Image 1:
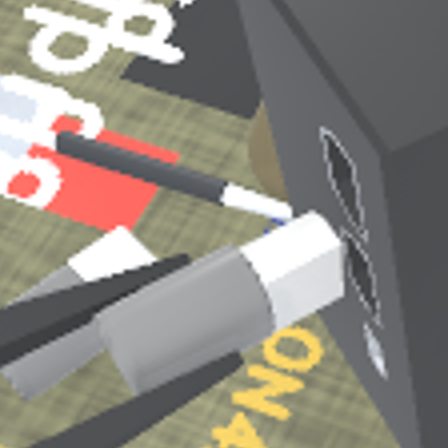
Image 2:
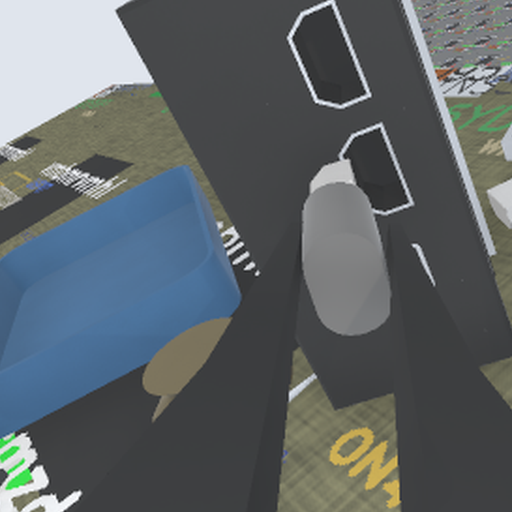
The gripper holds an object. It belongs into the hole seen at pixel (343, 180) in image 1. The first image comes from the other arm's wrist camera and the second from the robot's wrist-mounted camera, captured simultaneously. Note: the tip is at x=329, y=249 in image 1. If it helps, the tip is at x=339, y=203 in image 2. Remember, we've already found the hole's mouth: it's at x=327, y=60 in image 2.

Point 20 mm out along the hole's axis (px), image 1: x=231, y=232
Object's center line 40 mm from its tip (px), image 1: x=135, y=352
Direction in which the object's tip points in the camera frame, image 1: [0.82, -0.48, 0.32]
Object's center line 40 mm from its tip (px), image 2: x=347, y=278
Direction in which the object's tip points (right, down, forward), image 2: [-0.03, -0.48, 0.88]
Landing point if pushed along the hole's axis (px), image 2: x=339, y=200
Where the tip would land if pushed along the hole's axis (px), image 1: x=337, y=245
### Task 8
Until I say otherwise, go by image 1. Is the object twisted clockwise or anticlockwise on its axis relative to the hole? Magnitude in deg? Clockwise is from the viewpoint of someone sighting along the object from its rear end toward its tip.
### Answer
Clockwise, 7°
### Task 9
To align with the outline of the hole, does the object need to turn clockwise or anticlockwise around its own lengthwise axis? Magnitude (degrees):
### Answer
Anticlockwise, 7°
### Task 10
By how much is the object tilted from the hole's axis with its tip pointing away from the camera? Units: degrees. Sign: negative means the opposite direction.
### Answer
4
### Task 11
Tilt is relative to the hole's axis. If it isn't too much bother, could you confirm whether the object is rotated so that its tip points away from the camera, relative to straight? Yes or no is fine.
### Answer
Yes
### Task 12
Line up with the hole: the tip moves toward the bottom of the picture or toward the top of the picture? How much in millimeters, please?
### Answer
Up, 10 mm
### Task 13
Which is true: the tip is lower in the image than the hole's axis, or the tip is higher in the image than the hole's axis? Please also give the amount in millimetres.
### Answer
Lower, 10 mm
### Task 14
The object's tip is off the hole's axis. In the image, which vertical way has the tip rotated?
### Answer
Up
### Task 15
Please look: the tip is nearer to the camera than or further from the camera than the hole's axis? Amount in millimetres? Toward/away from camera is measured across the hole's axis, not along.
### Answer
Further, 32 mm
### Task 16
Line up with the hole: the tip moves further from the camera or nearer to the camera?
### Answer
Nearer
